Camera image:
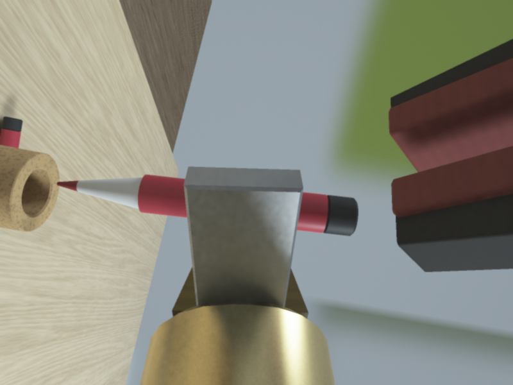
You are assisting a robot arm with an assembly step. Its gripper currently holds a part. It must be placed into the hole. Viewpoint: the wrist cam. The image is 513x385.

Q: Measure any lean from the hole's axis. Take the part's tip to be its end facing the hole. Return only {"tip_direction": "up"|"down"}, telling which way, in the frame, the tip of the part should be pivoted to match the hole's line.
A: {"tip_direction": "up"}

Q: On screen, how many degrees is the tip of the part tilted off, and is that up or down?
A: 4°, down

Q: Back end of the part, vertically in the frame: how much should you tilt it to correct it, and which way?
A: 4°, down

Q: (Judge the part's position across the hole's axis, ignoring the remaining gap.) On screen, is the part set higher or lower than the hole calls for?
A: higher

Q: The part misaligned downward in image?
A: No

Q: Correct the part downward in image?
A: Yes

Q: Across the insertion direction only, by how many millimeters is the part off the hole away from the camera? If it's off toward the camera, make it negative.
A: +5.7 mm

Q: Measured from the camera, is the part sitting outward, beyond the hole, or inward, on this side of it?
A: Outward

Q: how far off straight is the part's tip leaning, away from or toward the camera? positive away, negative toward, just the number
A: +2°
